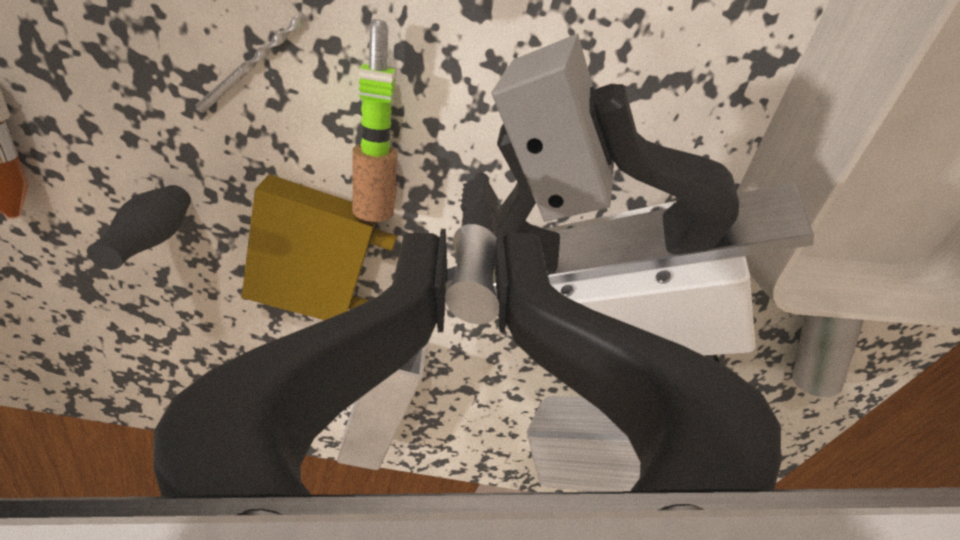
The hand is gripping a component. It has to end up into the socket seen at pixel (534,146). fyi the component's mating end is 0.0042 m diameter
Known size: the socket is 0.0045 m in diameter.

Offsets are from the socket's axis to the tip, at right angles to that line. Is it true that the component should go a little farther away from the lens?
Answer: No
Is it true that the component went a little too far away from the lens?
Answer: Yes
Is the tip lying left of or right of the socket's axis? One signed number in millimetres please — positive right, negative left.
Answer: -9.4
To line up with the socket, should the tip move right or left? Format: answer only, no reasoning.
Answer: Right
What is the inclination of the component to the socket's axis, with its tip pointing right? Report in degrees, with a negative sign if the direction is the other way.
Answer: -12.0
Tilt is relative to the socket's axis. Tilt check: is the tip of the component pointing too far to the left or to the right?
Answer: left
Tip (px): [481, 177]
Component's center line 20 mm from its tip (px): [478, 221]
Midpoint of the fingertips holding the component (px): [471, 250]
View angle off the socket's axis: 27.1°
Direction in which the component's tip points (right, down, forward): [0.04, -0.67, 0.74]
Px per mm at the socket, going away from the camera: 3.5
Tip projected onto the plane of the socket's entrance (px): [487, 165]
